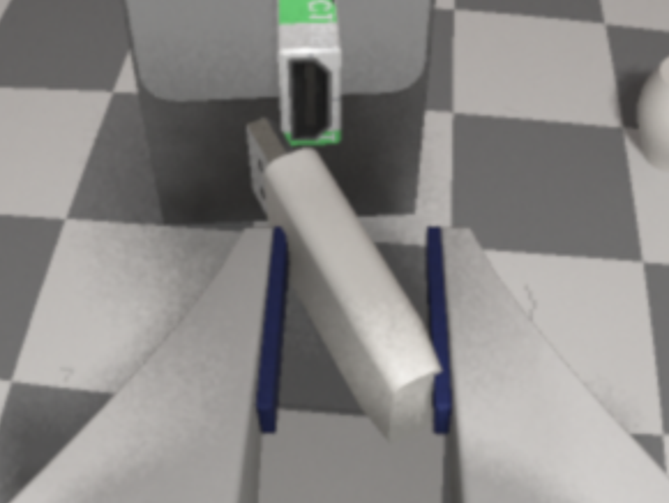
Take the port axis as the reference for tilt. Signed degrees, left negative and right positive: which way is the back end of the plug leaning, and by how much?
+23°

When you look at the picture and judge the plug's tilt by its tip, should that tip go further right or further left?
The tip should go further right.

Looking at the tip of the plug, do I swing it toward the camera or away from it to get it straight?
Away

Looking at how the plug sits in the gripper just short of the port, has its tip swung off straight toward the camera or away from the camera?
Its tip has swung 4° toward the camera.

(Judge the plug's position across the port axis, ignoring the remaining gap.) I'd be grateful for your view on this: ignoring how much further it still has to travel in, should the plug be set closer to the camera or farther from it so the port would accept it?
closer

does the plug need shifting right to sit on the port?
yes

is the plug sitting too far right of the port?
no
